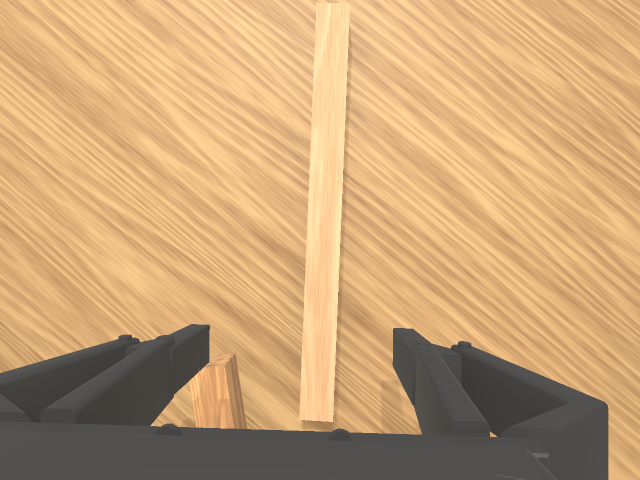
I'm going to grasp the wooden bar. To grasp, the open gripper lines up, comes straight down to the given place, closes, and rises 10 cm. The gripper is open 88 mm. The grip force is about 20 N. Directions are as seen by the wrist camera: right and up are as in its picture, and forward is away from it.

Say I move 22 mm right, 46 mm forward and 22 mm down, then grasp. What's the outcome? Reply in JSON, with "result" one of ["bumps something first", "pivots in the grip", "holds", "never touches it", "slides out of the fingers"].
{"result": "holds"}

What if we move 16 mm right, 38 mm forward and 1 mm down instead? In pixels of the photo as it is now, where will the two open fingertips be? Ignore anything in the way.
(257, 324) and (405, 327)

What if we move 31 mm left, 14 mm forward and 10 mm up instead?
(159, 315) and (326, 318)

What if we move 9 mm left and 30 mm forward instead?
(211, 327) and (365, 330)

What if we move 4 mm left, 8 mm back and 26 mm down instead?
(195, 405) and (388, 411)

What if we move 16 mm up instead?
(209, 310) and (392, 313)
